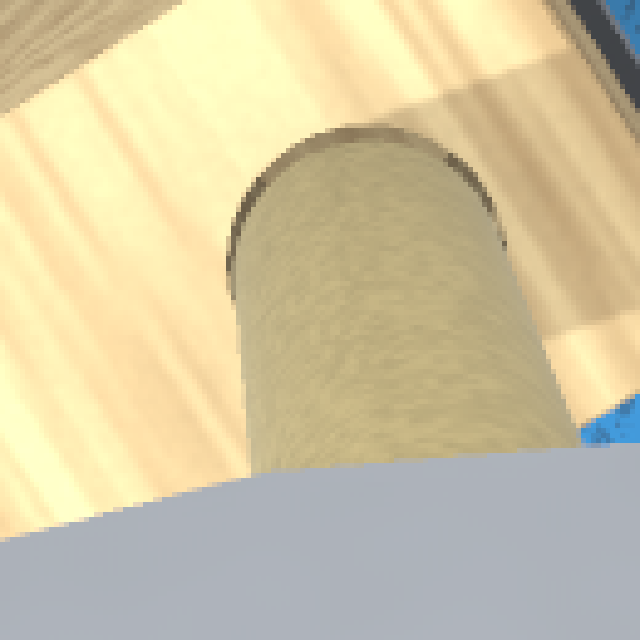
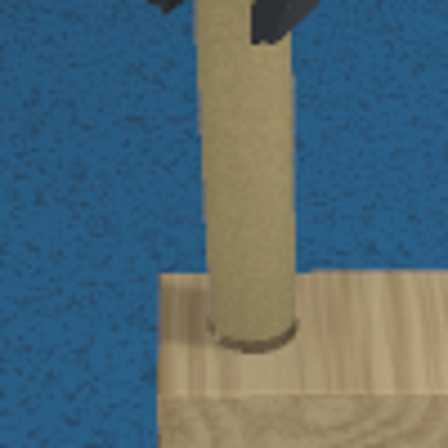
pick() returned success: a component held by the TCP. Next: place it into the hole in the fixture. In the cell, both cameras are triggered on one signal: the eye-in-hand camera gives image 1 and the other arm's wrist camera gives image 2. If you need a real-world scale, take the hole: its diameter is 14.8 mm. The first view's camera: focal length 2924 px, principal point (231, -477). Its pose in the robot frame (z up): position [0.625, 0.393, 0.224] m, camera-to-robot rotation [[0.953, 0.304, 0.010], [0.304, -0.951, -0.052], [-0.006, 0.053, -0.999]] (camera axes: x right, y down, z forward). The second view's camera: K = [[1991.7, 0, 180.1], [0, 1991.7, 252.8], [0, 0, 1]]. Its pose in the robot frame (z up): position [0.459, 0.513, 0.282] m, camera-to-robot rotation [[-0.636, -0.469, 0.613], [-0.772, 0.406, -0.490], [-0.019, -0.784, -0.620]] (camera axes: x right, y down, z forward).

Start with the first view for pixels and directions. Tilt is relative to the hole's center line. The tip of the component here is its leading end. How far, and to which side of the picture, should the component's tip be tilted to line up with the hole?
2° to the right

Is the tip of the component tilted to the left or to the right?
The tip is tilted to the left.
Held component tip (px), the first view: (369, 274)
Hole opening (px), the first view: (367, 263)
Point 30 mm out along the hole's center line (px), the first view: (395, 478)
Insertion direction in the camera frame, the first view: [0.01, -0.05, 1.00]
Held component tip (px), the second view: (252, 313)
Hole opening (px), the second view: (253, 324)
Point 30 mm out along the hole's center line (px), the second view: (253, 175)
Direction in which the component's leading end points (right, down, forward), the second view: [0.05, 0.79, 0.61]
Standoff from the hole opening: 2.3 mm
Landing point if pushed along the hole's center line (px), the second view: (252, 324)
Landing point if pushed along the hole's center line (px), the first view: (367, 261)
